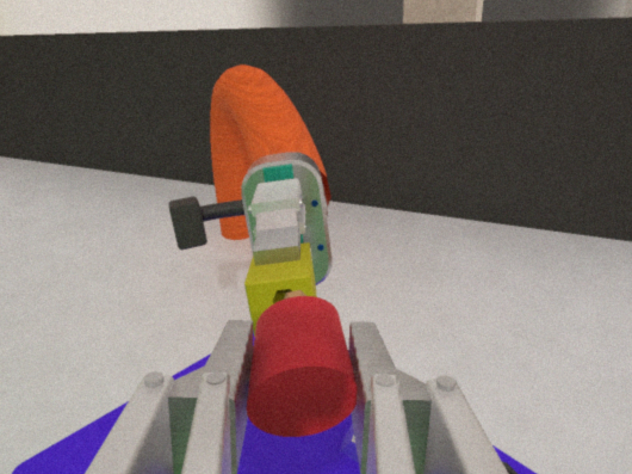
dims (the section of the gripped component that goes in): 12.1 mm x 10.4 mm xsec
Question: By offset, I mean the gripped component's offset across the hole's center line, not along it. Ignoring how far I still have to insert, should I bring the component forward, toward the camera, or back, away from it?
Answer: I should bring it back.
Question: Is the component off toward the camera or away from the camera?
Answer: toward the camera
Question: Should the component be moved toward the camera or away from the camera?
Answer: away from the camera
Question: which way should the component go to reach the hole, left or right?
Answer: left
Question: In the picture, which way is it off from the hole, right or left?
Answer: right
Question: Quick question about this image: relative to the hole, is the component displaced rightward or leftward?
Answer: It's displaced rightward.
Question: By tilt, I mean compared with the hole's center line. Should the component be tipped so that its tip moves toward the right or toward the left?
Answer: Its tip should move toward the right.
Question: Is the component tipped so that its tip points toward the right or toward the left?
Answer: Its tip points toward the left.
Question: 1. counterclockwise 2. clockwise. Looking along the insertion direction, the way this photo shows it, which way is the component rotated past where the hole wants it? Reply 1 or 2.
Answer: 1
